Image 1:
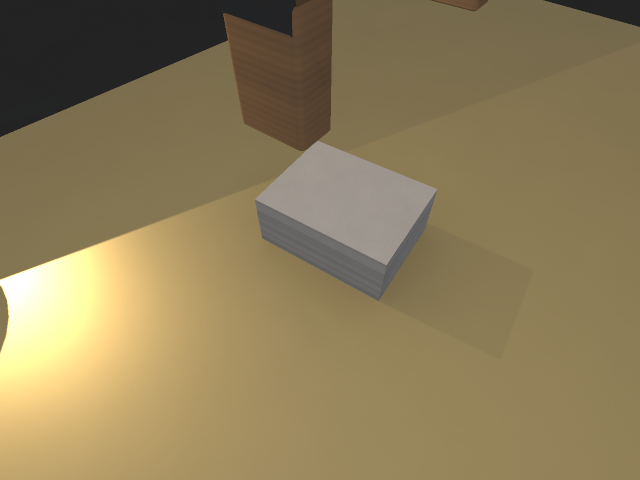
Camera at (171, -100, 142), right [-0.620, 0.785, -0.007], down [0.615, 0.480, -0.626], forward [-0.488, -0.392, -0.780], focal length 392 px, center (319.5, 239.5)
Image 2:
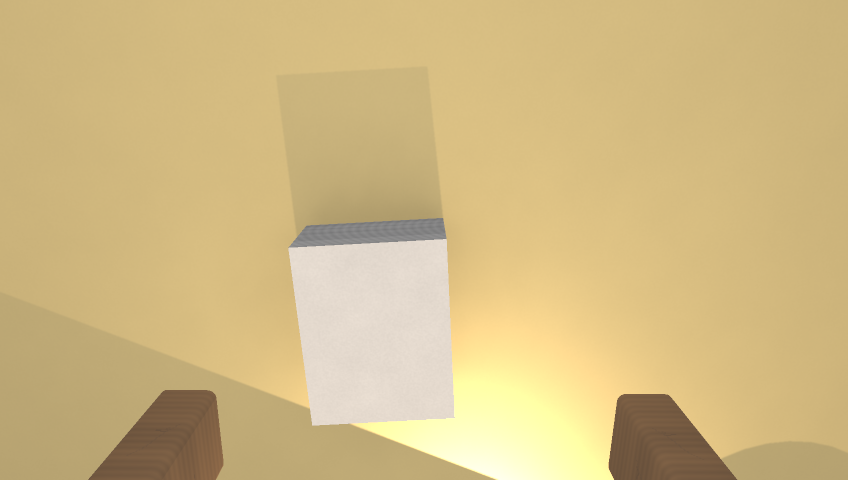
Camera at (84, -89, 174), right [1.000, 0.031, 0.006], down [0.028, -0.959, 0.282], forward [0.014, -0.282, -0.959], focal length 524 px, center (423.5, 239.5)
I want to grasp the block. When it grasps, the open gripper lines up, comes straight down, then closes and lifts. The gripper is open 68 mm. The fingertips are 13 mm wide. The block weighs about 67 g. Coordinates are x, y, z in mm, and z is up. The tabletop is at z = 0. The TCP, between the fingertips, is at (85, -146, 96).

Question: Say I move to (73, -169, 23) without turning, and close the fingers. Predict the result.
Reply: It's held firmly, and lifts cleanly.
